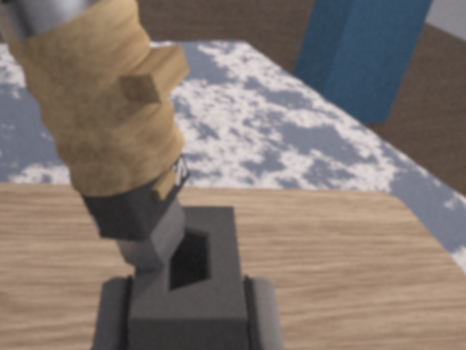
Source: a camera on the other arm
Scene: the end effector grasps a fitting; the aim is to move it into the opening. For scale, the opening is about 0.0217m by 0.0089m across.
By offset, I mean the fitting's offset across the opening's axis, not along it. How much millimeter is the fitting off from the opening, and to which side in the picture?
5.2 mm to the left
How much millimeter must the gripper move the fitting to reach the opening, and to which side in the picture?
5.2 mm to the right
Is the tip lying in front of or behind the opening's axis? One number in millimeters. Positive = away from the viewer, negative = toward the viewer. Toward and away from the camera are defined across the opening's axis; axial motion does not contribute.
-0.1
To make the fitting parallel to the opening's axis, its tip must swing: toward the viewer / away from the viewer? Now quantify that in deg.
away, 1°
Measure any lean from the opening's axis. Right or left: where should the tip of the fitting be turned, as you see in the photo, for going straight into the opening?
left
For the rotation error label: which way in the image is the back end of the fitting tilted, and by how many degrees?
Left, 17°
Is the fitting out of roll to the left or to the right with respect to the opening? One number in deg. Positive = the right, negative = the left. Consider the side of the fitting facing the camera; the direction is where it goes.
-26
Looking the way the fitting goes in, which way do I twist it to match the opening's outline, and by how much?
Counterclockwise, 26°
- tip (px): (165,249)
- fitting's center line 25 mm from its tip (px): (128,160)
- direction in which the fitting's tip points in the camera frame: [0.30, 0.87, 0.38]
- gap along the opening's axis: 1.6 mm
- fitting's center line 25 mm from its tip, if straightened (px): (163,155)
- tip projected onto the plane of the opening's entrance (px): (165,255)
